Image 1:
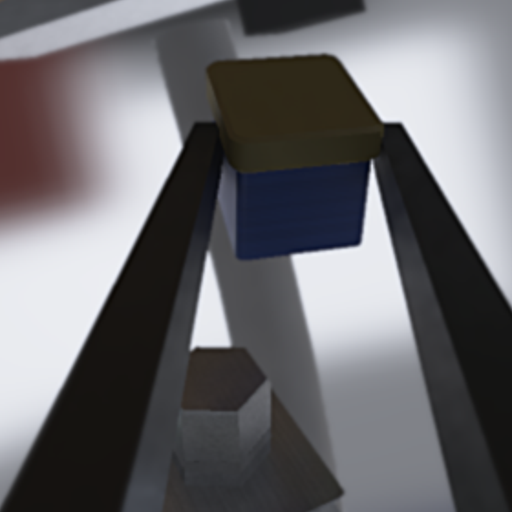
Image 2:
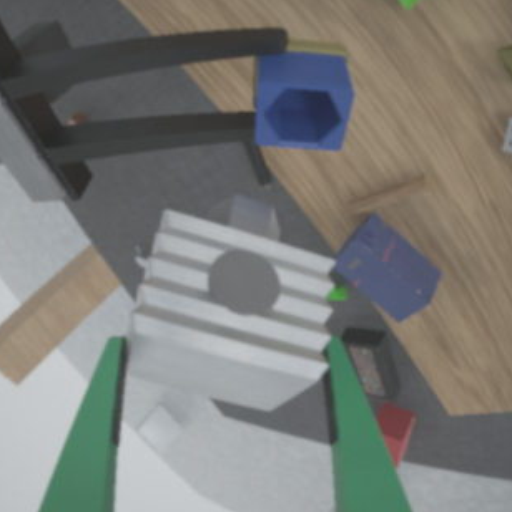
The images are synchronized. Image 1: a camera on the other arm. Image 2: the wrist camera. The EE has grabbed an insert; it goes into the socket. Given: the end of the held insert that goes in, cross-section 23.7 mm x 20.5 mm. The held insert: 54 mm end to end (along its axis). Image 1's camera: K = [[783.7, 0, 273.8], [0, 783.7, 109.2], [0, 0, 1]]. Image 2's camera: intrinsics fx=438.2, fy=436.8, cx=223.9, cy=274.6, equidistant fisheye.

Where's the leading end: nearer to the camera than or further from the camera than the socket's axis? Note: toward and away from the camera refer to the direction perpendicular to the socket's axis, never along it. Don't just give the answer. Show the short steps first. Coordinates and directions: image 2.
Image 2: leading end at x=245, y=217, socket at x=302, y=118
Image 1: leading end at x=215, y=377, socket at x=283, y=208
Let g be the gap along the axis, d the offset away from image 2's camera, and s the offset to the right in image 2
s ≈ -19.1 mm
In image 2 it looks 29.7 mm out along the axis: 0.62 g + 0.78 d + 0.08 s = 29.7
In image 1 it looks -12.7 mm across the axis (right is positive): -0.98 d - 0.18 s = -12.7
Solving: g = 29.7 mm, d = 16.5 mm
Answer: further
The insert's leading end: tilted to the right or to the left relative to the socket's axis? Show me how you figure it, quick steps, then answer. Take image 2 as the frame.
Leading end at x=245, y=217
50 mm back along its center line: x=215, y=364
If it were straight, that would be at x=237, y=368
The difference has a component of 21.5 px to the left
At about 3.82 px/mm, that's 21.5 / 3.82 = 5.6 mm
Its tail end leans asin(5.6 / 50) = 6° that way, so its leading end points to the right
Answer: right
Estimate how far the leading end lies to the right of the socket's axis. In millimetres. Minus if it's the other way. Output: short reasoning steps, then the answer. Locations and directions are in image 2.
Leading end at x=245, y=217, socket at x=302, y=118
Gap along the axis ≈ 29.5 mm
Pushed straight in, it lands at x=248, y=154
Its miss has a component of 55.2 px to the left
Scale that way ≈ 2.89 px/mm
Offset = 55.2 / 2.89 = 19.1 mm
Answer: -19.1
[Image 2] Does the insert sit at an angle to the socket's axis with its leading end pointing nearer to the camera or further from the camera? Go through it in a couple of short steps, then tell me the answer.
Leading end at x=245, y=217
50 mm back along its center line: x=215, y=364
If it were straight, that would be at x=237, y=368
The difference has a component of 1.8 px nearer to the camera
At about 1.31 px/mm, that's 1.8 / 1.31 = 1.4 mm
Its tail end leans asin(1.4 / 50) = 2° that way, so its leading end points further from the camera
Answer: further
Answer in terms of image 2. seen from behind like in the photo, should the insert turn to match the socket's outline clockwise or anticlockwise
anticlockwise
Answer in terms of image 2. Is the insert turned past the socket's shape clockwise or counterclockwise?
clockwise
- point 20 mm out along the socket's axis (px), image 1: x=280, y=278
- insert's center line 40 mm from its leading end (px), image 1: x=221, y=510
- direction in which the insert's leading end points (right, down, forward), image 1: [0.00, -0.92, -0.40]
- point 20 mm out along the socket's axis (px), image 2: x=306, y=159
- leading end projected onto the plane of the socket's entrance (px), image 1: x=215, y=271
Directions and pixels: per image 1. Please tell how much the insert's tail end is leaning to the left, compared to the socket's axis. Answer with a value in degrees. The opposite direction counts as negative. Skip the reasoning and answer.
-2
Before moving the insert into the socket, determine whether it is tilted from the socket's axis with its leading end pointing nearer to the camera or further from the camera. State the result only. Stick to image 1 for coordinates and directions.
further
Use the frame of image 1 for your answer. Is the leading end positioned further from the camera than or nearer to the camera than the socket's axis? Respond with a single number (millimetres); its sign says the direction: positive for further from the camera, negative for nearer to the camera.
-21.2
